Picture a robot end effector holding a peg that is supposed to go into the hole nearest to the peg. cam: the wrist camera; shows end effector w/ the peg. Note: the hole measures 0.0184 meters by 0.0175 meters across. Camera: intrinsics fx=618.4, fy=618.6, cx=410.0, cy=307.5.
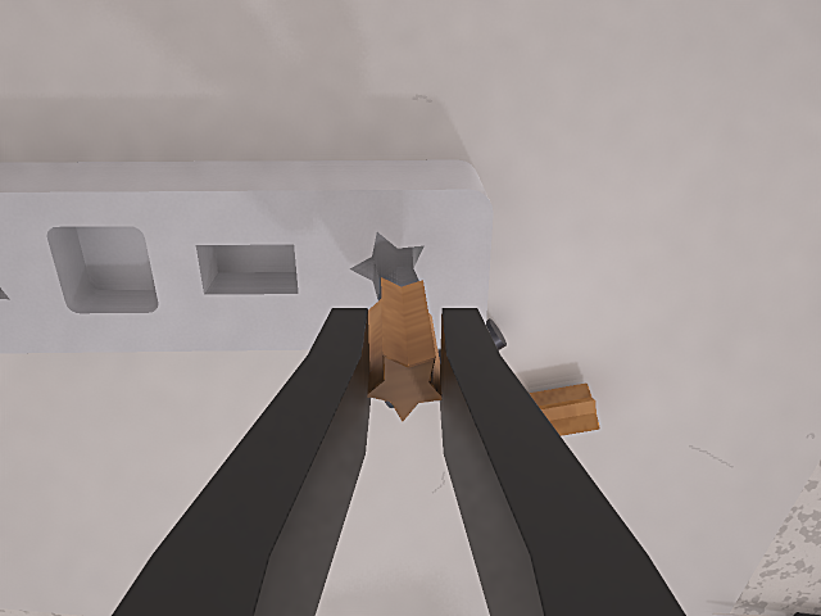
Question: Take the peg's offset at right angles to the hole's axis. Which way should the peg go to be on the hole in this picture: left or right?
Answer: left
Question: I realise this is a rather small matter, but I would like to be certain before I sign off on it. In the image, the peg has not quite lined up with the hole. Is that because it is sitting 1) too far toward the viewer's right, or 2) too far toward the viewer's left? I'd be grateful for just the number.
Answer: 1
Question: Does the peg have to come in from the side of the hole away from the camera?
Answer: Yes
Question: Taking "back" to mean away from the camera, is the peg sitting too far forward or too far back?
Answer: too far back
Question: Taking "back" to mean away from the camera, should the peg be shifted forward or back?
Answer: forward
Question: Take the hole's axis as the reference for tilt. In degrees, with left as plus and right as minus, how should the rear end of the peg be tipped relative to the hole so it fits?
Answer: +2°
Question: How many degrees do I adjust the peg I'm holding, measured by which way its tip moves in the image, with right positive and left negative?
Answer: 2°
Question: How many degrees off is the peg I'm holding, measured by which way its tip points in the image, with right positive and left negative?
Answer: -2°
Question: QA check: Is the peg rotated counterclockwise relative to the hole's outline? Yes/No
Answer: Yes
